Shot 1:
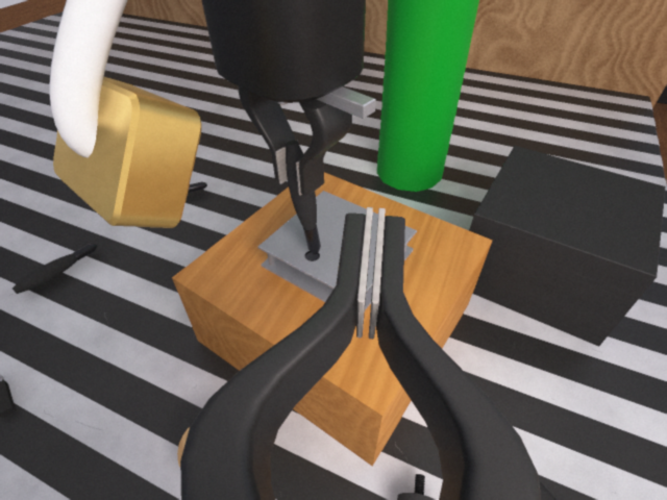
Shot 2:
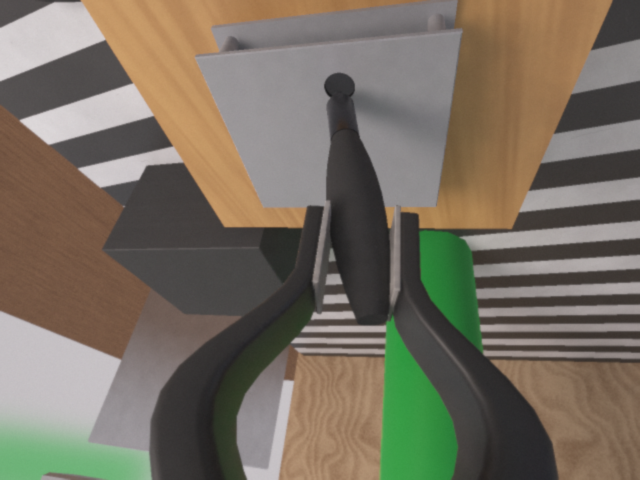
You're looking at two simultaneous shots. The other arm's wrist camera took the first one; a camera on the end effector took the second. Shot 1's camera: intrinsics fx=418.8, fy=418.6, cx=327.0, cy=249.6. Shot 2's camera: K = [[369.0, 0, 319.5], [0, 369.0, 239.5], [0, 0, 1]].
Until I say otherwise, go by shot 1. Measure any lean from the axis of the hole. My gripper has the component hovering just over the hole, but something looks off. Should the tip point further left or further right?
Further left.

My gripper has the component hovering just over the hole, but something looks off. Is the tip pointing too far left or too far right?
Too far right.

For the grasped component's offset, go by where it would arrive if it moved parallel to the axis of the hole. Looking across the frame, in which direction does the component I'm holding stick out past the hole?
To the right.

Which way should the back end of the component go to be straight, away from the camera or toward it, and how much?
Toward the camera, 8 degrees.

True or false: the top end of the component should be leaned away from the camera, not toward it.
False

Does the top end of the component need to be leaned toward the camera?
Yes

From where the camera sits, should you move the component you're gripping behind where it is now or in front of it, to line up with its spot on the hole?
In front
